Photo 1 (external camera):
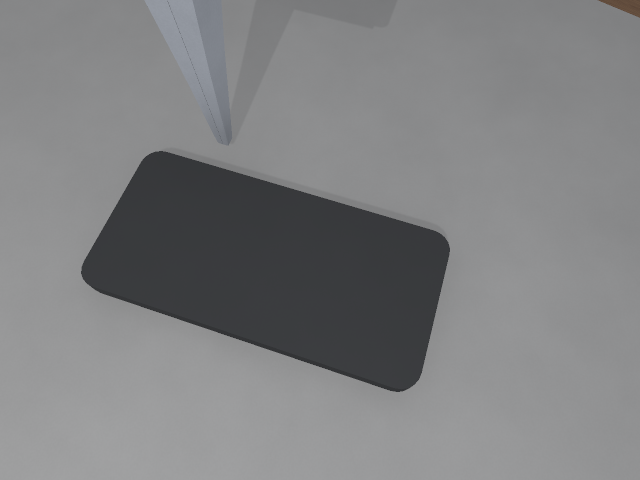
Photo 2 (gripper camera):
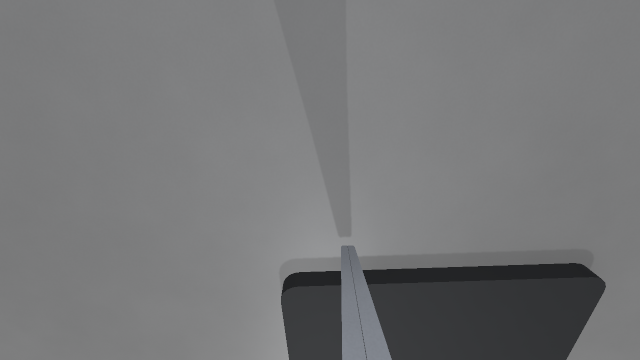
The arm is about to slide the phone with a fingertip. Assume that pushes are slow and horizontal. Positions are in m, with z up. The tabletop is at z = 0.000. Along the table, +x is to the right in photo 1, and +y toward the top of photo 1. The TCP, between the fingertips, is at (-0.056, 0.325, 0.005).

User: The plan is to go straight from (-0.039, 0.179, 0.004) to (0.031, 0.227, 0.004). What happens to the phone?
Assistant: It slides, and turns counterclockwise by about 20° (seen from above).
